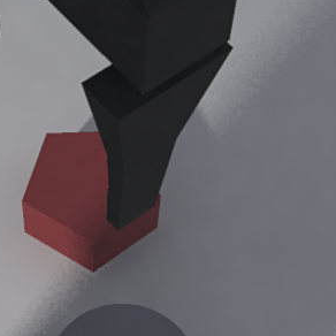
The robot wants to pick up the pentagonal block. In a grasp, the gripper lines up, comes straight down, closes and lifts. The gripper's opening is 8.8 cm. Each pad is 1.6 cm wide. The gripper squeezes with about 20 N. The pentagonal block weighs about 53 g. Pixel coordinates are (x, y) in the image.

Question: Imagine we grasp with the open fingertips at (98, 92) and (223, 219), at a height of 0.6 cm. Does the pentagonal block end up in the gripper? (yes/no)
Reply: no
